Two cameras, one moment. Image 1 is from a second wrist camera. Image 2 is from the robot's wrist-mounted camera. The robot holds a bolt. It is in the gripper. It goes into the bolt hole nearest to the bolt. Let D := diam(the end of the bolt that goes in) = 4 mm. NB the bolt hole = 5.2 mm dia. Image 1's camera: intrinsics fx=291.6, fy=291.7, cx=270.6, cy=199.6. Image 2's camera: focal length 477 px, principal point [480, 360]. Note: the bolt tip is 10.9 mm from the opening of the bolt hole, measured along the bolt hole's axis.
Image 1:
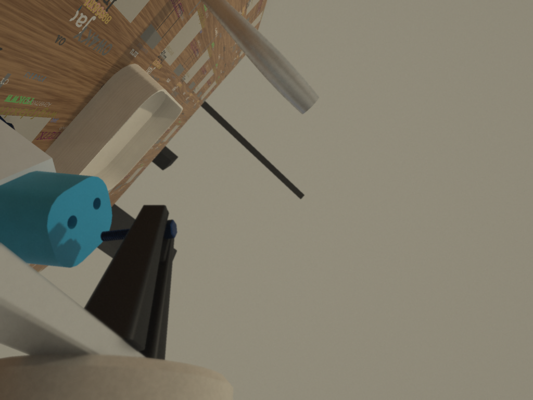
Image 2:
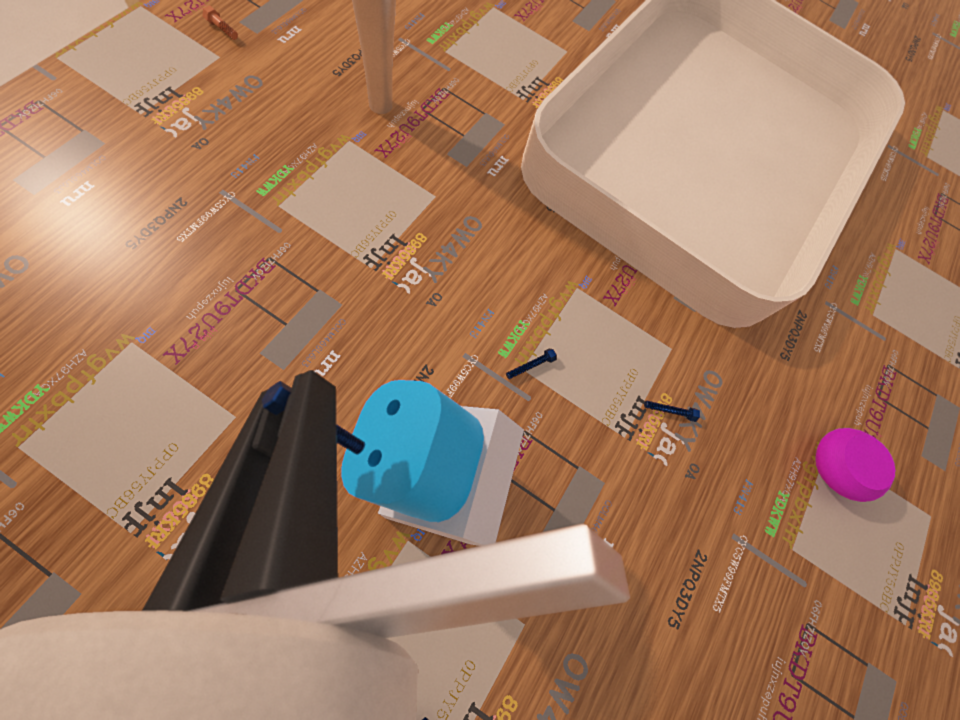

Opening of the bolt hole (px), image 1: [72, 222]
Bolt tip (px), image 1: [103, 236]
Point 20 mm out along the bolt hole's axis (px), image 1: [124, 227]
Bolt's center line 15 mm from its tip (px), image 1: [142, 232]
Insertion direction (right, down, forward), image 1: [-1.00, -0.10, 0.03]
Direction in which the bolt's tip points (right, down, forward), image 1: [-0.99, 0.11, -0.01]
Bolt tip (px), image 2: [360, 448]
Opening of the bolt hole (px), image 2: [374, 458]
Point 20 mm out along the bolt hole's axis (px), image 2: [321, 433]
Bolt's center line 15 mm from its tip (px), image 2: [314, 419]
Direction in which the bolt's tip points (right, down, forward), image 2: [0.59, 0.56, 0.58]
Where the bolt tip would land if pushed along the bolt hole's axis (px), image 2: [387, 460]
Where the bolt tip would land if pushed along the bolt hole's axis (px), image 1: [75, 233]
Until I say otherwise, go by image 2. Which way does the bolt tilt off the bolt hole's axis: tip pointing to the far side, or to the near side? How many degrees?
10 deg to the near side
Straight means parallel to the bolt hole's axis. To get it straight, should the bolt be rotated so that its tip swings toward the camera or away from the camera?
Away from the camera
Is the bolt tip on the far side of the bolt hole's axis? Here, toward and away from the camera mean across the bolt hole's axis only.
No
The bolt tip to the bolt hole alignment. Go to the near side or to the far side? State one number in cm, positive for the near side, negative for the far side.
-0.50
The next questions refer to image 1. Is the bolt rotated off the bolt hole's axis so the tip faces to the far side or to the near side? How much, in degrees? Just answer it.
0 deg
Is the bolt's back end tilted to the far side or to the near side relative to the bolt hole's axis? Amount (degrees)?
0 deg
